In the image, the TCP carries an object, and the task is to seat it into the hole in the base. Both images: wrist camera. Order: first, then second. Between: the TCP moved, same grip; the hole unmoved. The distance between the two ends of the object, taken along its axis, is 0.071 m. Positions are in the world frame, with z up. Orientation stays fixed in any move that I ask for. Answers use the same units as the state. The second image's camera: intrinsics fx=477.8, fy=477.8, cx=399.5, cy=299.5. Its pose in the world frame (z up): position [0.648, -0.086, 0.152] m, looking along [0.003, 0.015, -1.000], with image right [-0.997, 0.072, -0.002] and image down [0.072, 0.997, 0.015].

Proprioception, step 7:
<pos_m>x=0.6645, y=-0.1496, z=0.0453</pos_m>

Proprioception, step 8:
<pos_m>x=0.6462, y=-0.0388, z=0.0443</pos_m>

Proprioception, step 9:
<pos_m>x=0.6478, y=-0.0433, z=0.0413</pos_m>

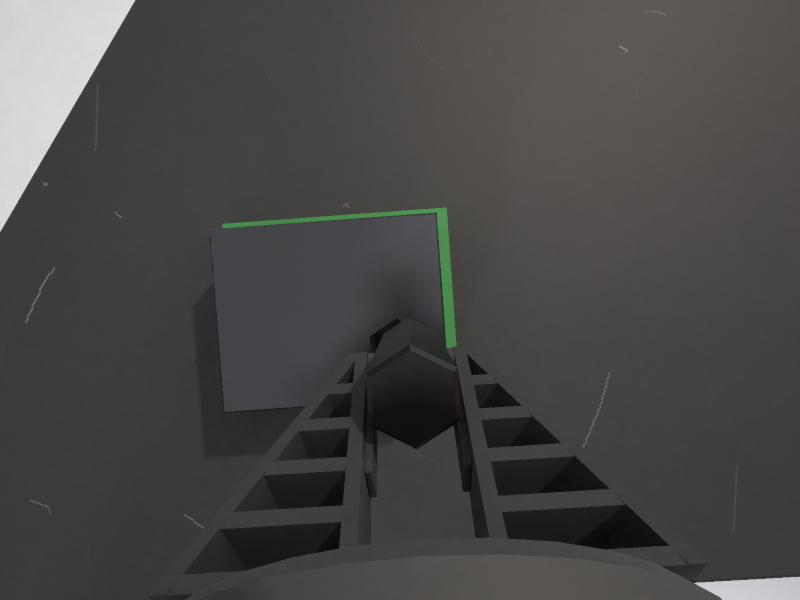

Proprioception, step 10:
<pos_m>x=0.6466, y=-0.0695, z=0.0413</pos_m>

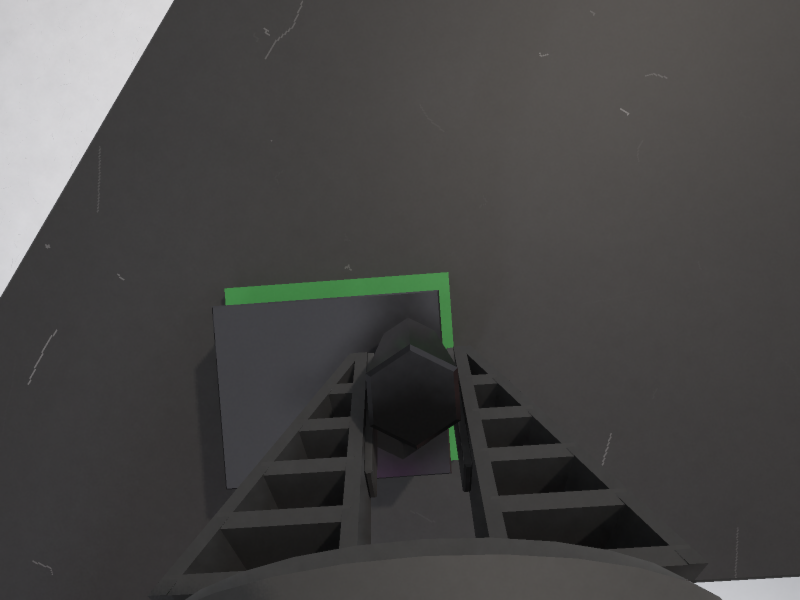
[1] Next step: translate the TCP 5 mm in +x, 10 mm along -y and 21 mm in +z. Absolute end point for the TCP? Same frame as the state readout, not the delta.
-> x=0.6516, y=-0.0795, z=0.0623
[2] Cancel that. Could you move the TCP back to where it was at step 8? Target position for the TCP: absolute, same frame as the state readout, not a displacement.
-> x=0.6462, y=-0.0388, z=0.0443
